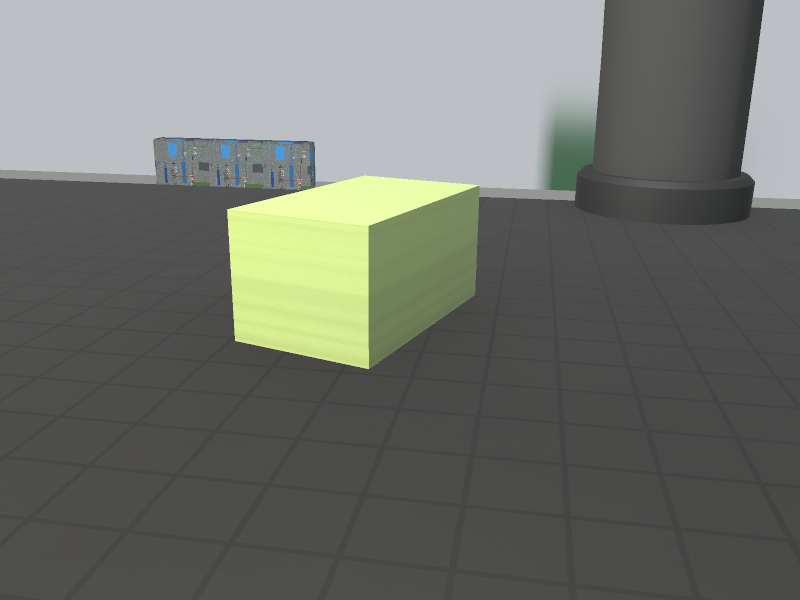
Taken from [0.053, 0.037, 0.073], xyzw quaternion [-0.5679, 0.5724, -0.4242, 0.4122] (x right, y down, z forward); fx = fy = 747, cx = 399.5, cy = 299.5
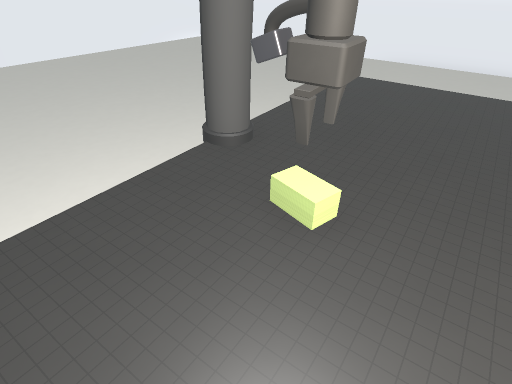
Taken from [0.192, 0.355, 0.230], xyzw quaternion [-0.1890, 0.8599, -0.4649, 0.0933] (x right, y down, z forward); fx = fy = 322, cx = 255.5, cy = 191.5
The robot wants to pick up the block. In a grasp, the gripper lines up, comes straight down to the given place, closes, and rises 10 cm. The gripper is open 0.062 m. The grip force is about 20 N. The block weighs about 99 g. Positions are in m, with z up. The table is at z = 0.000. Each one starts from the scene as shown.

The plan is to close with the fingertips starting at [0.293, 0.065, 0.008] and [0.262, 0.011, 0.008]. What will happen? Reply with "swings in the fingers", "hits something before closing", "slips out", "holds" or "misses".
holds

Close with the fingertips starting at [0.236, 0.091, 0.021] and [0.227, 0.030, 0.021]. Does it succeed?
No

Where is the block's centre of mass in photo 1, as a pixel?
[366, 257]

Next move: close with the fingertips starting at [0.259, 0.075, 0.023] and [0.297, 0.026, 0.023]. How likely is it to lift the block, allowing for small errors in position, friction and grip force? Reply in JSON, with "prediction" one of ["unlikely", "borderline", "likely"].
{"prediction": "unlikely"}

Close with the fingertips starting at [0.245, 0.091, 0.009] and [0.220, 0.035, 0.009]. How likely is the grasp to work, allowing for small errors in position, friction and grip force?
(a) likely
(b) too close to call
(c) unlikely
c

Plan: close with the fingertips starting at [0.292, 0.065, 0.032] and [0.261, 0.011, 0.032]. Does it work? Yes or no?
Yes

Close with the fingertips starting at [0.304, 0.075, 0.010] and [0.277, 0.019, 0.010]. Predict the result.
A finger hits the block on the way in.

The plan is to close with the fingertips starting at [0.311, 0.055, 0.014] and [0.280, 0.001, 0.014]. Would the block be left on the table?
No

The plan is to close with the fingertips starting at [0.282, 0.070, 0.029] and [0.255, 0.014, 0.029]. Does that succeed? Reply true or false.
true

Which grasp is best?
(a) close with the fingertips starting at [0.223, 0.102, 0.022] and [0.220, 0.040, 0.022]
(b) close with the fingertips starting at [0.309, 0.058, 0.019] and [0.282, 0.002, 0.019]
(b)

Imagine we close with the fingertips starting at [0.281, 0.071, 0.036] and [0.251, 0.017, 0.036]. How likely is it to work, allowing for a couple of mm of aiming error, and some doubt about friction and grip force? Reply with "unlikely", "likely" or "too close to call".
too close to call
